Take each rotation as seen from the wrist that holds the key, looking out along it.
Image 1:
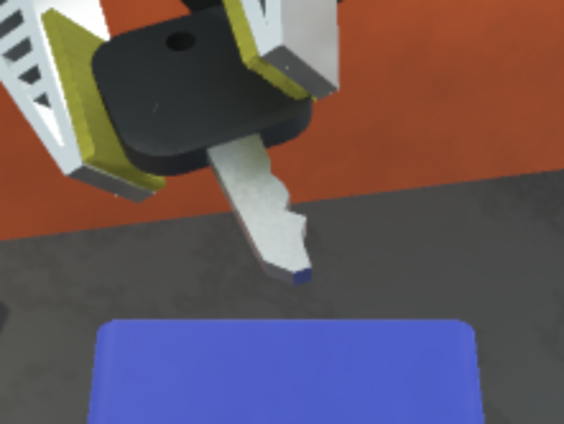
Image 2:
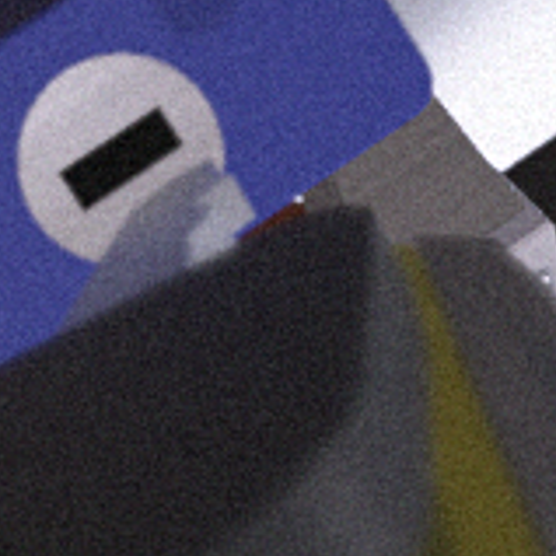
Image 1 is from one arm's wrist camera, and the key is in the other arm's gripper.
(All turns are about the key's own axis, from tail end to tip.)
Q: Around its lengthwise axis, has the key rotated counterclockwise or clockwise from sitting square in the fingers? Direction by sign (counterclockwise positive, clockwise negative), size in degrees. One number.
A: +31
